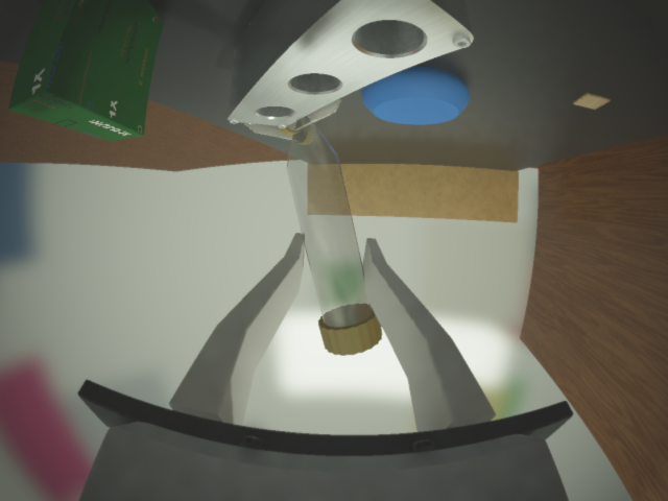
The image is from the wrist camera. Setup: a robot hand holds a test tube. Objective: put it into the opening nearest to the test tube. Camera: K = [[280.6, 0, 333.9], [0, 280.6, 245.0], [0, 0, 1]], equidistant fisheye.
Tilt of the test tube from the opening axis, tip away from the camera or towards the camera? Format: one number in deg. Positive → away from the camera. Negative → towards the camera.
1
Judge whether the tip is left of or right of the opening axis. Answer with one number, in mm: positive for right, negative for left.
-5.9
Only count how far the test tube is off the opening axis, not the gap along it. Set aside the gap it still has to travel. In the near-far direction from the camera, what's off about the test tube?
It's too near the camera.
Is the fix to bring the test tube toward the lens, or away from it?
Away from the lens, 4.5 mm.
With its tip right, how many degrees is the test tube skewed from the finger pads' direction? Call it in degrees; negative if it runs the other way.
-17
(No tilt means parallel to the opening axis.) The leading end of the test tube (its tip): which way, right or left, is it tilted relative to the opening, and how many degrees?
Left, 13°
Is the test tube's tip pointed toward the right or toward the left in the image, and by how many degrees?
Toward the left, 13°
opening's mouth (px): [315, 84]
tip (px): [302, 118]
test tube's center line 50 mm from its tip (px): [325, 218]
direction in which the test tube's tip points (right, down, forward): [-0.22, -0.96, -0.14]
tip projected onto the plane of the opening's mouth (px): [303, 81]
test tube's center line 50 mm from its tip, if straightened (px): [301, 221]
